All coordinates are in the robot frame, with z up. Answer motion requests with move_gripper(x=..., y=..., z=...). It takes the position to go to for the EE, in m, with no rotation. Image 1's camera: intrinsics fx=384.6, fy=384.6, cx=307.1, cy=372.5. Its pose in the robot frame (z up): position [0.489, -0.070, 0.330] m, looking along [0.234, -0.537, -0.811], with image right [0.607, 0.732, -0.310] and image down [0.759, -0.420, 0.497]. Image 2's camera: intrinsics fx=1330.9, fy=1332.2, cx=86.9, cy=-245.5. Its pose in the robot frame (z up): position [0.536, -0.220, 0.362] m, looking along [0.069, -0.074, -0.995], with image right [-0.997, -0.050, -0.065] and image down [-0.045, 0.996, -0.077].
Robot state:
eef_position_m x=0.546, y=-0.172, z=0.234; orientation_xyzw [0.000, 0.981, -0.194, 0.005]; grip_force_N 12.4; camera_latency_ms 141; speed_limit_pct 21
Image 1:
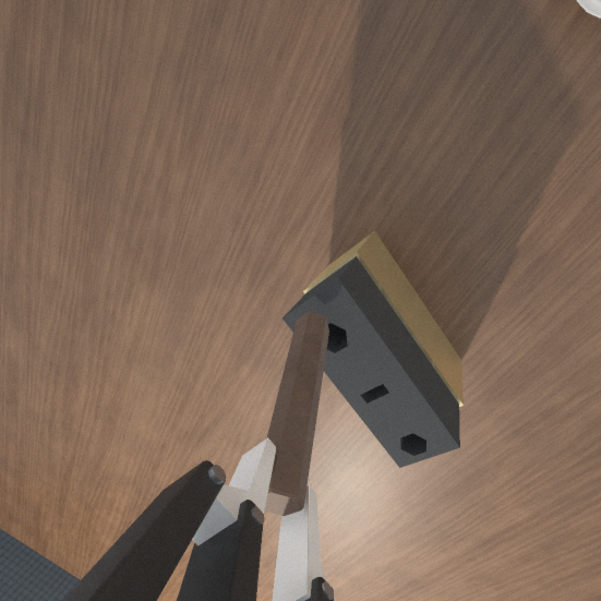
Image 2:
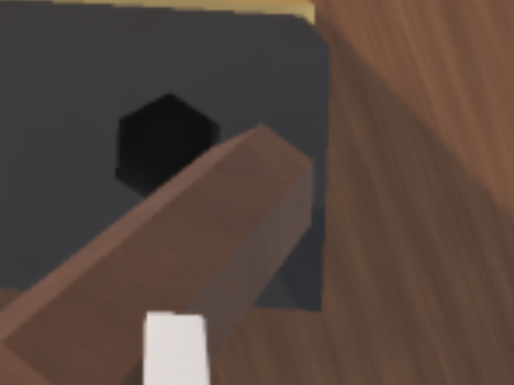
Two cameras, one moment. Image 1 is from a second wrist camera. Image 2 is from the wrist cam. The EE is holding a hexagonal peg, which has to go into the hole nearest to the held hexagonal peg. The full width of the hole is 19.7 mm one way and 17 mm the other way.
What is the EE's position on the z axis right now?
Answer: 0.234
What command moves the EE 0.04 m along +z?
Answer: move_gripper(x=0.546, y=-0.172, z=0.274)
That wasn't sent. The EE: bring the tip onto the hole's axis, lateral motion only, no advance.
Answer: move_gripper(x=0.561, y=-0.174, z=0.234)
